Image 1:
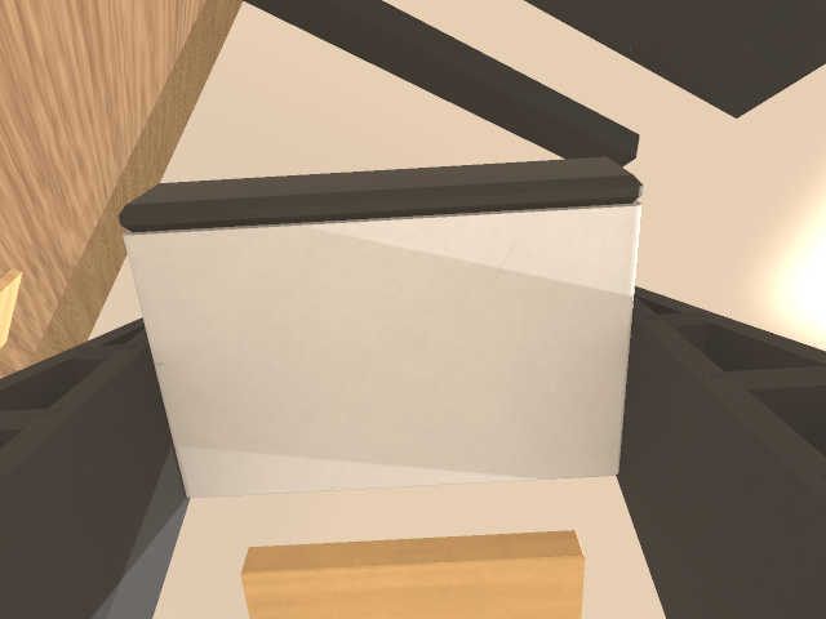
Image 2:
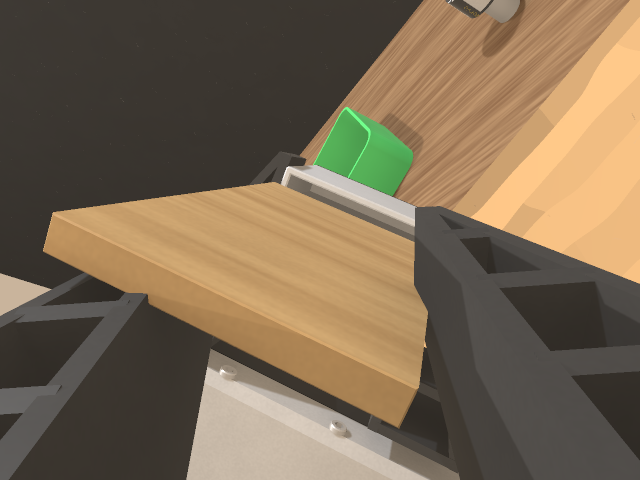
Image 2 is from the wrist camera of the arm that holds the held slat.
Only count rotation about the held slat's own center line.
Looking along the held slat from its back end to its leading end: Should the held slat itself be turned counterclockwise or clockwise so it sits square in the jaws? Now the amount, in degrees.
counterclockwise, 26°

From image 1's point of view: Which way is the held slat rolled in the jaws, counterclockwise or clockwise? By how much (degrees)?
counterclockwise, 26°

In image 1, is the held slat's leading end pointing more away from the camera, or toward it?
toward

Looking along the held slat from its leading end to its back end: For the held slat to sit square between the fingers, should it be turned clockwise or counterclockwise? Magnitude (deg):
clockwise, 26°
